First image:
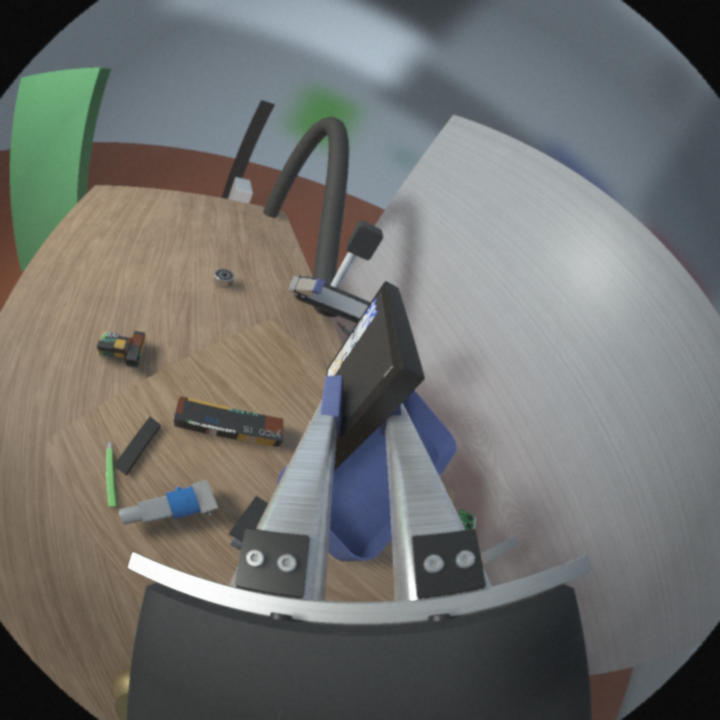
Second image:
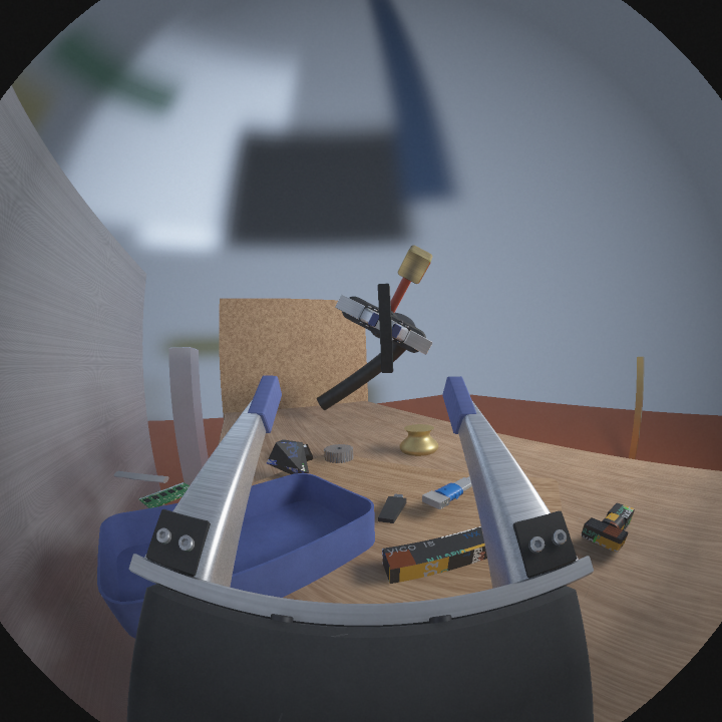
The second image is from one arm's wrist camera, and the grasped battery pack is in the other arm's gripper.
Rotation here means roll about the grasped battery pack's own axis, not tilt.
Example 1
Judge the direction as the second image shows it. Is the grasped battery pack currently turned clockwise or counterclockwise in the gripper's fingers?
Counterclockwise
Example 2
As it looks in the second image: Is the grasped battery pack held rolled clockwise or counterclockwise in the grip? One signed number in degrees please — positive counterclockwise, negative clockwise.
+30
